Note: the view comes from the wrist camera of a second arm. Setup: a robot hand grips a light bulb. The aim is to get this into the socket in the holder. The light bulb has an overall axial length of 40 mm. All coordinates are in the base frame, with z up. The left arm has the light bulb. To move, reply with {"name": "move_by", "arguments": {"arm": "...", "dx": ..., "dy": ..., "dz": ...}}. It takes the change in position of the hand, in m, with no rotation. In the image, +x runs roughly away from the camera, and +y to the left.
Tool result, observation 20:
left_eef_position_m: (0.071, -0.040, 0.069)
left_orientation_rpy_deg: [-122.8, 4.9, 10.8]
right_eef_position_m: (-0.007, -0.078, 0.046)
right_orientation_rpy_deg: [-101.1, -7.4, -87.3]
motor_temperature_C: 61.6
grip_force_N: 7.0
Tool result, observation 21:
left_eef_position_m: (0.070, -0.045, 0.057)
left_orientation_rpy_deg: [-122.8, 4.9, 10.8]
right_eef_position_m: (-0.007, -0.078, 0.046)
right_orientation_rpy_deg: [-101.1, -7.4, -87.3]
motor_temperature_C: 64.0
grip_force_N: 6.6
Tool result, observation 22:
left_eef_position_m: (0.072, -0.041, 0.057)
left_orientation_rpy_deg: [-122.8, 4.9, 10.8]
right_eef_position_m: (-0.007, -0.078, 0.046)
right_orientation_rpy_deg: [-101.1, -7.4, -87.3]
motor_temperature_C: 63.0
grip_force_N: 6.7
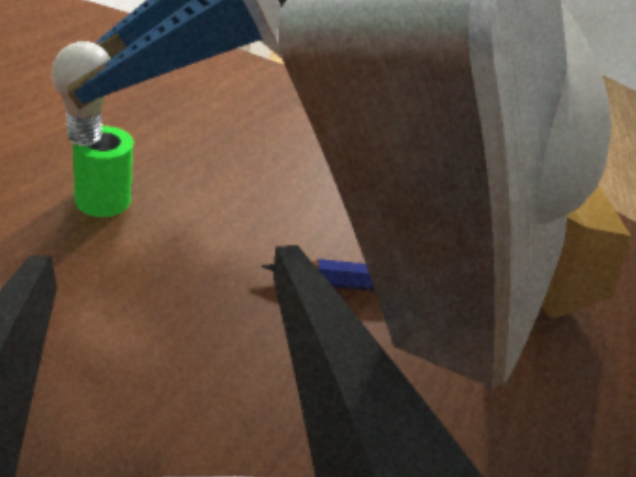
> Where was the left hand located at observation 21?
(0.070, -0.045, 0.057)
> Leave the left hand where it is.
{"name": "move_by", "arguments": {"arm": "left", "dx": 0.000, "dy": 0.000, "dz": 0.000}}
